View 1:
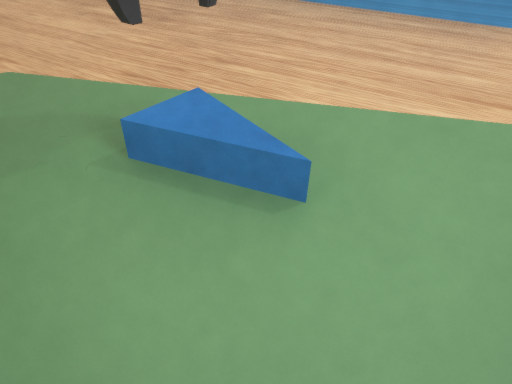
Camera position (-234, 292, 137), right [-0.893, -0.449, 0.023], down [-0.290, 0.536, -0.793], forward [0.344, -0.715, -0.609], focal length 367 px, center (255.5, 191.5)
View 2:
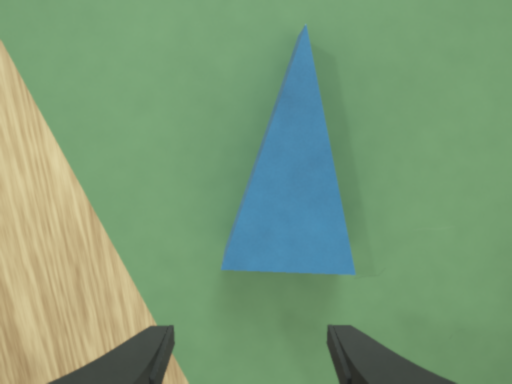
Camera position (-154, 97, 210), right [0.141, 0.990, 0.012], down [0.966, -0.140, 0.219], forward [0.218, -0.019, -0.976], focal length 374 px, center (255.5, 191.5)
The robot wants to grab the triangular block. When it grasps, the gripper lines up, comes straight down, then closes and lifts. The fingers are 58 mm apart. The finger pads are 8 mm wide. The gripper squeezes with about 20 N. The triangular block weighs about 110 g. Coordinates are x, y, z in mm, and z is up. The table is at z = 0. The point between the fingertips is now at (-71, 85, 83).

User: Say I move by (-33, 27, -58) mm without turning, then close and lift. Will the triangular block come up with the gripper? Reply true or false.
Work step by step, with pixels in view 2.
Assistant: Open fingertips: (237, 203) and (351, 203)
Their height above the table: 25 mm
Way in: clear.
The fingers overlap it by 4 mm from their tips.
Width at the pads: 50 mm
Once gripped, the pads press on it about 15° from head-on.
Weight: about 110 g
Center of mass: (290, 190), 4 mm horizontally from the middle of where it's gripped
The pads can hold that.
Answer: true

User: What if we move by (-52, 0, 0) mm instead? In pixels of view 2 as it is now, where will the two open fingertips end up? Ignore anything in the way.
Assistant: (146, 203) and (312, 203)

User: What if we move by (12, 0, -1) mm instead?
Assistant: (180, 359) and (329, 359)

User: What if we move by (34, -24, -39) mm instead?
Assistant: (156, 354) and (271, 354)

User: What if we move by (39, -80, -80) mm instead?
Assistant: (84, 330) and (179, 329)

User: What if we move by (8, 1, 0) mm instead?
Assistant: (181, 353) and (331, 352)

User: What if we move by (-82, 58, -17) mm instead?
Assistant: (296, 92) and (450, 93)
